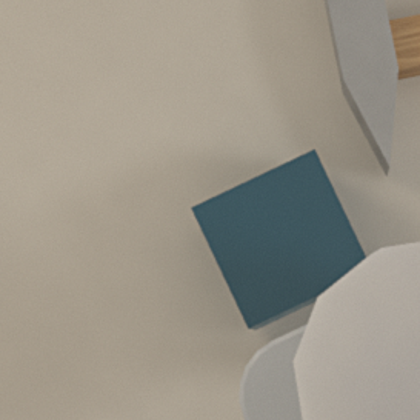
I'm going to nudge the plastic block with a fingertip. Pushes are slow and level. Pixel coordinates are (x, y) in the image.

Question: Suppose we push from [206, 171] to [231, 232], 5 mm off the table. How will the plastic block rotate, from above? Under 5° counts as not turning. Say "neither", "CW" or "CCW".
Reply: CCW
